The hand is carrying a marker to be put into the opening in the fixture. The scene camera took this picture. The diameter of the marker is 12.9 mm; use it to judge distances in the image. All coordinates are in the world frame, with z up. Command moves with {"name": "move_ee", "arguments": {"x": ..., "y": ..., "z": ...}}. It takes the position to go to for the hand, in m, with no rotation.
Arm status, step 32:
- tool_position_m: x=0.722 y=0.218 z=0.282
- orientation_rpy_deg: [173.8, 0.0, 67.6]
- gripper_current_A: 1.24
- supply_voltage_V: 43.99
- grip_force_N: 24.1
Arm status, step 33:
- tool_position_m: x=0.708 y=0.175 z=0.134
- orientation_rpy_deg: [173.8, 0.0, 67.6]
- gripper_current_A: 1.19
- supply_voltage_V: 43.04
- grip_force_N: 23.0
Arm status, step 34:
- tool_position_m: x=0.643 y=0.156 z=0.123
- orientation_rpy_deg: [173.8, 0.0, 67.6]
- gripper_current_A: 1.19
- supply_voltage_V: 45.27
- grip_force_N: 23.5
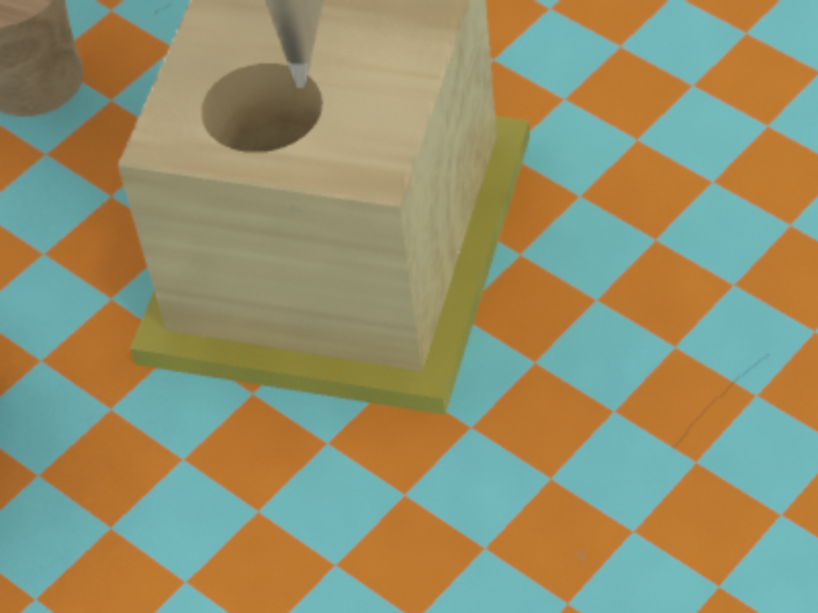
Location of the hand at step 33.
x=0.708 y=0.175 z=0.134
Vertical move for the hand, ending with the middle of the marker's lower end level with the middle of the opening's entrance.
{"name": "move_ee", "arguments": {"x": 0.643, "y": 0.156, "z": 0.123}}
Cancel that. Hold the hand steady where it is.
{"name": "move_ee", "arguments": {"x": 0.643, "y": 0.156, "z": 0.123}}
